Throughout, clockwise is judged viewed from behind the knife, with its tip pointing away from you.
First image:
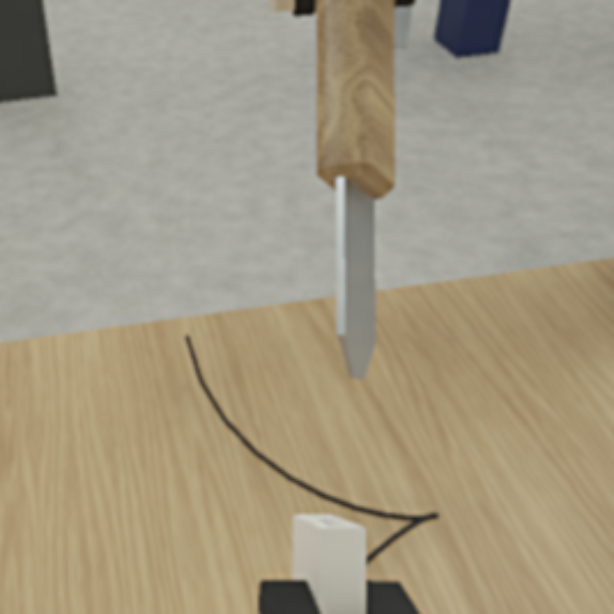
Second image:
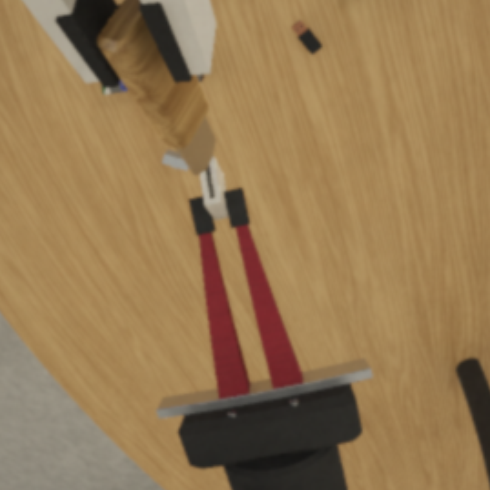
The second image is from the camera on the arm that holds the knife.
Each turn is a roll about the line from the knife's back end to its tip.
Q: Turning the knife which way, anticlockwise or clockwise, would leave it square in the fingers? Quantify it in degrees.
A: 23.8° anticlockwise

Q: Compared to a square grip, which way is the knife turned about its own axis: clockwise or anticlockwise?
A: Clockwise
